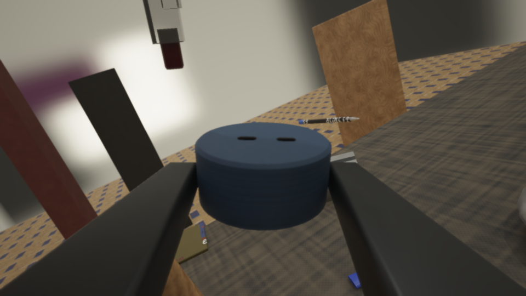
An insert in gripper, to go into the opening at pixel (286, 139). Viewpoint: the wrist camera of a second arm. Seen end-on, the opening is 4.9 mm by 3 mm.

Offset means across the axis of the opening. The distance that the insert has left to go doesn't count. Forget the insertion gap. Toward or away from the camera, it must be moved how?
Toward the camera
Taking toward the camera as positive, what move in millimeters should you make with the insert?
4 mm
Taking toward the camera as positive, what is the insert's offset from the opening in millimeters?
-4 mm
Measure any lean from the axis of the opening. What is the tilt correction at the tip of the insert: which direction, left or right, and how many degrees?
Left, 5°
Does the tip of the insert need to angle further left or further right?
Further left
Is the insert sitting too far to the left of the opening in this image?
Yes
